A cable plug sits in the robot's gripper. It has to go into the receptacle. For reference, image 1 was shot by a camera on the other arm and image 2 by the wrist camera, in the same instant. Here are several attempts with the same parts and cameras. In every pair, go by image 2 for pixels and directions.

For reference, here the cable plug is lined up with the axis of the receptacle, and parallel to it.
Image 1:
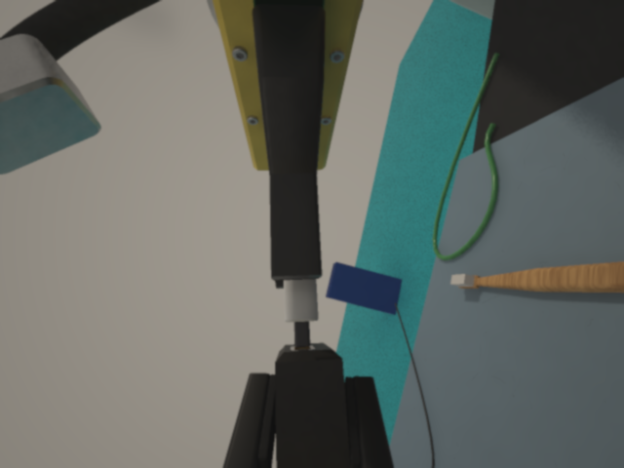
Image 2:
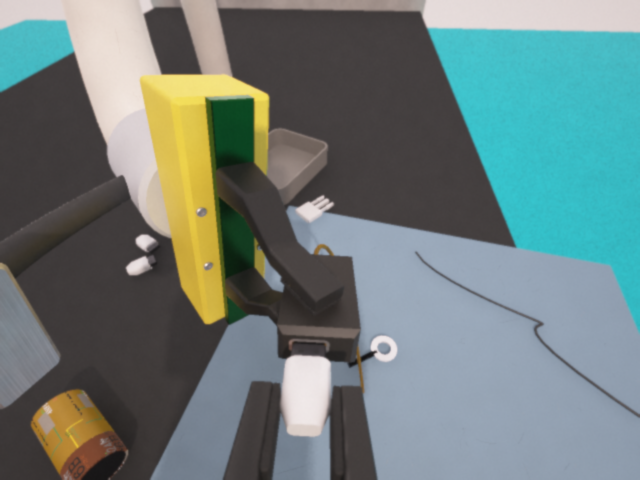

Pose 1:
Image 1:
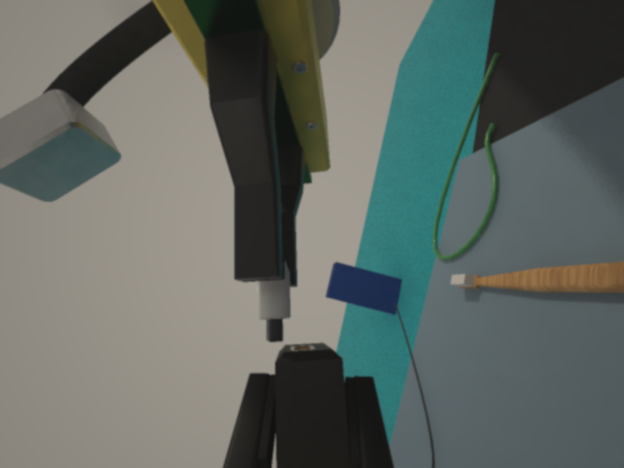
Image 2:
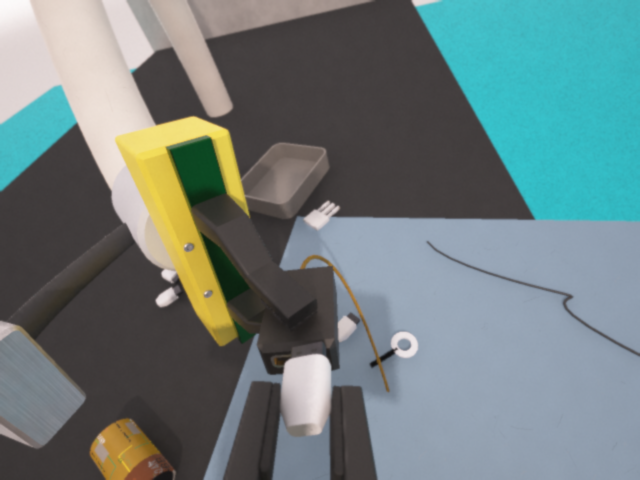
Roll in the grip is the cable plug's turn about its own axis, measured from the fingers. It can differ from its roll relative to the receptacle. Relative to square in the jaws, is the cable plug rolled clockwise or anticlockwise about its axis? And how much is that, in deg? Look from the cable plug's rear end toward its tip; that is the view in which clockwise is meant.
21° anticlockwise

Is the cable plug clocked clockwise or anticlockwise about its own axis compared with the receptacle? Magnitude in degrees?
10° anticlockwise

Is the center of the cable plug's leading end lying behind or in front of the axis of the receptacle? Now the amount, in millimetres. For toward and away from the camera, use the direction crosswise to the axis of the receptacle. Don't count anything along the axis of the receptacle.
10.6 mm in front

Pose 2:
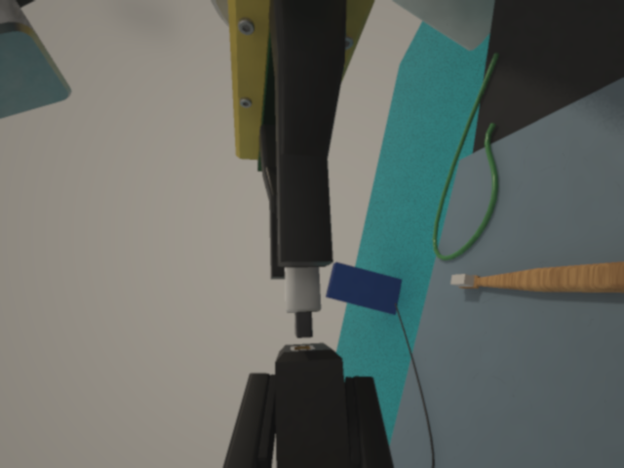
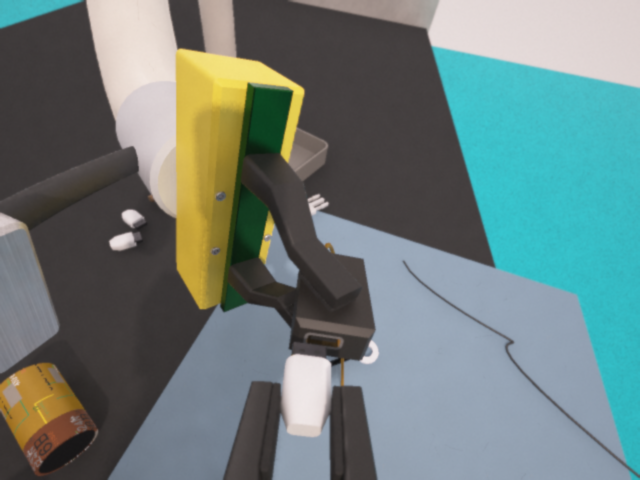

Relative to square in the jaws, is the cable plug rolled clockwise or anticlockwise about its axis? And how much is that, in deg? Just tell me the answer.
7° clockwise

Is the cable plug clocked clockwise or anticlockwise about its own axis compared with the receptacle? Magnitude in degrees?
2° anticlockwise

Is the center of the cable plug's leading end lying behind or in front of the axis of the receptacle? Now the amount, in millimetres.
0.5 mm in front

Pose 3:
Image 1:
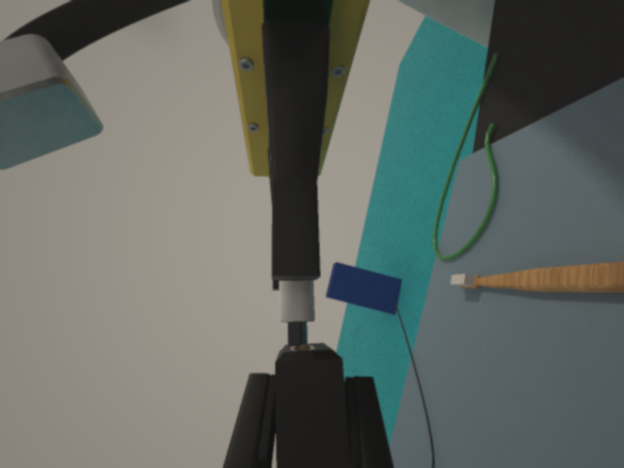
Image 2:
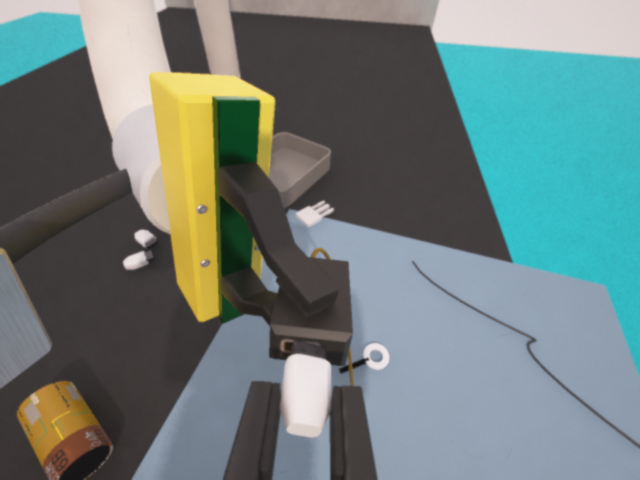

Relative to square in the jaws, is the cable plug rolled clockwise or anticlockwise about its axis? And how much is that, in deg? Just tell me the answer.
14° clockwise

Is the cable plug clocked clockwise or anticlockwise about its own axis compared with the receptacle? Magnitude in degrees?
12° clockwise

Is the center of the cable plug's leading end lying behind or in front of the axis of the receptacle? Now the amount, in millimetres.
1.1 mm in front

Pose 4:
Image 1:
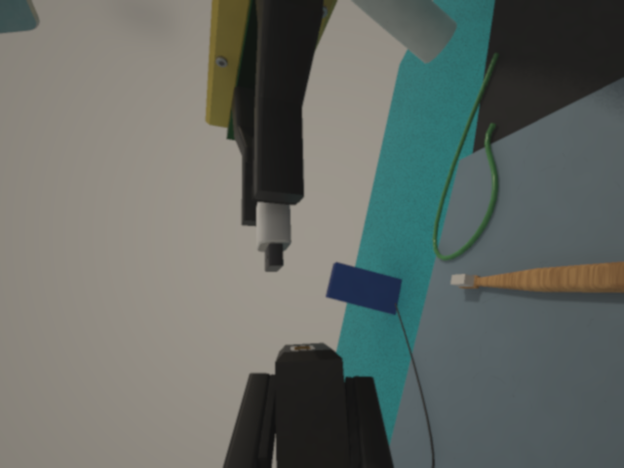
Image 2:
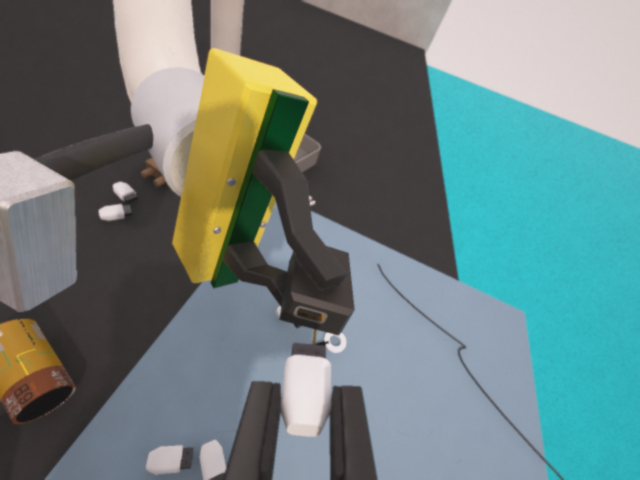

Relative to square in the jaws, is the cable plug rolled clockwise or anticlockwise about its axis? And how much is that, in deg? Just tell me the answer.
5° clockwise

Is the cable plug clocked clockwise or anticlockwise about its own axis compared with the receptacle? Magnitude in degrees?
12° anticlockwise

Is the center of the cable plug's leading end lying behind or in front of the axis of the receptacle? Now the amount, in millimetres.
8.4 mm in front
